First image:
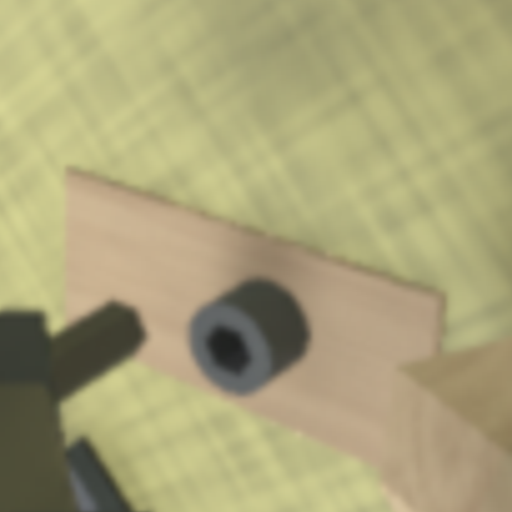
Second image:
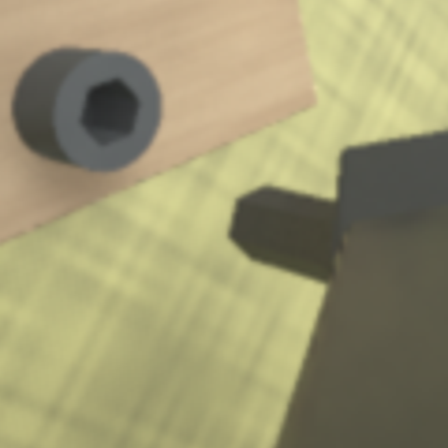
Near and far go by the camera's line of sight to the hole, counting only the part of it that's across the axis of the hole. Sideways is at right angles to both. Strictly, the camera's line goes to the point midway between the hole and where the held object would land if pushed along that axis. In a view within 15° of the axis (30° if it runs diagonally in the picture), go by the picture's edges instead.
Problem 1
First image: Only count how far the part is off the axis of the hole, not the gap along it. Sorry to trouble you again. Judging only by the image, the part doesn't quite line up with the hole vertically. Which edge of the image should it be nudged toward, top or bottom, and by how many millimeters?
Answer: Bottom, 10.9 mm
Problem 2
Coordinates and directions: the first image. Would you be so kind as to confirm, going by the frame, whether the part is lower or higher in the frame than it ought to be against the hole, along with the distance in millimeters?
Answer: Higher, 10.9 mm
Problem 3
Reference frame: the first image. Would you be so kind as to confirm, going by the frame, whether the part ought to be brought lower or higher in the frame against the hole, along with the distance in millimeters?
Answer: Lower, 10.9 mm
